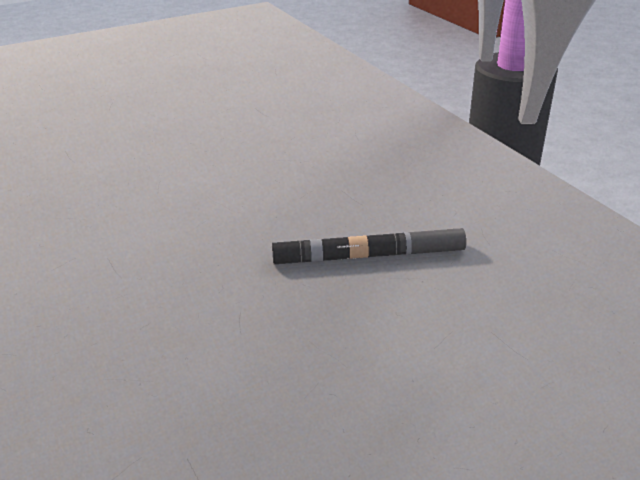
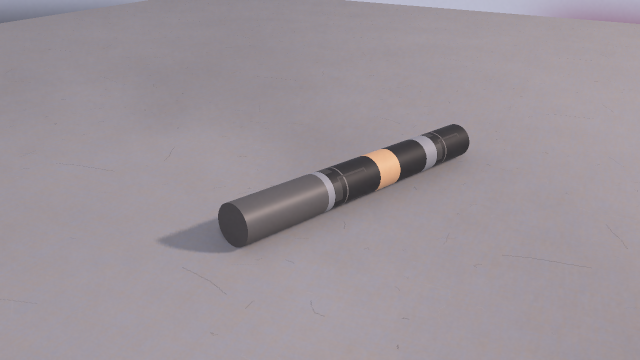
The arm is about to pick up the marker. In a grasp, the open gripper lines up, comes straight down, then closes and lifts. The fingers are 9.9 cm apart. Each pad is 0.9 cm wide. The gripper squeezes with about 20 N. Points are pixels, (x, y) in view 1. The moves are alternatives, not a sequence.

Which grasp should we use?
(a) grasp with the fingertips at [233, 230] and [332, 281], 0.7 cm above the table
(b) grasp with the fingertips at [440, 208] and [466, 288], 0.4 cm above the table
(b)

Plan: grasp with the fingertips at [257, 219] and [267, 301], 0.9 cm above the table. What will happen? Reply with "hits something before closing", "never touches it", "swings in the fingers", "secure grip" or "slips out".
never touches it

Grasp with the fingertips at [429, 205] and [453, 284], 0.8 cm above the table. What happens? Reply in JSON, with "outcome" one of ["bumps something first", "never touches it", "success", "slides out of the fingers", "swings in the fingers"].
{"outcome": "success"}
